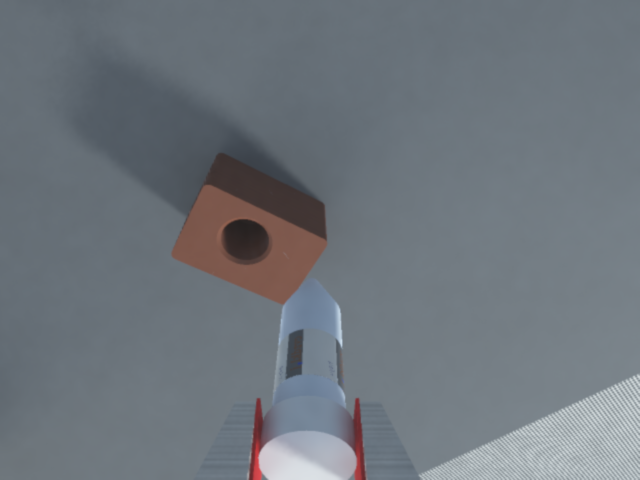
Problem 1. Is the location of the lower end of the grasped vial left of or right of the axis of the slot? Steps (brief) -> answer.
Tip at [311, 283], slot at [244, 241]
Gap along the axis ≈ 28.6 mm
Pushed straight in, it lands at [311, 242]
Its miss has a component of 66.5 px right
Scale that way ≈ 2.43 px/mm
Offset = 66.5 / 2.43 = 27.4 mm
Answer: right

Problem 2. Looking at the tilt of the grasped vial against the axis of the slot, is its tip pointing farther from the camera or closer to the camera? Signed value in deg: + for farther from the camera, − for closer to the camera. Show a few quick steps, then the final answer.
If it were straight, the grasped vial would be seen about 36° from end-on
It's seen about 36° from end-on
Its back end leans 36 - 36 = 0°
Answer: 0

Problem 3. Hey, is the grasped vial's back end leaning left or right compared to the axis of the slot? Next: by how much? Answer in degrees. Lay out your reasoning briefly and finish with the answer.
Tip at [311, 283]
50 mm back along its center line: [309, 389]
If it were straight, that would be at [312, 391]
The difference has a component of 3.7 px left
At about 3.59 px/mm, that's 3.7 / 3.59 = 1.0 mm
Its back end leans asin(1.0 / 50) = 1° that way, so its tip points right
Answer: left, 1°

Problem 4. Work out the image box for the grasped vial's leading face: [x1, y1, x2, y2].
[305, 278, 318, 288]

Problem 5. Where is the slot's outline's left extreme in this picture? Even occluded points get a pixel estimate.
[220, 239]

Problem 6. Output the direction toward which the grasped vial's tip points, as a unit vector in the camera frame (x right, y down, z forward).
[0.01, -0.52, 0.85]

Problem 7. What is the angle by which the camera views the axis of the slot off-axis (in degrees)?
32°
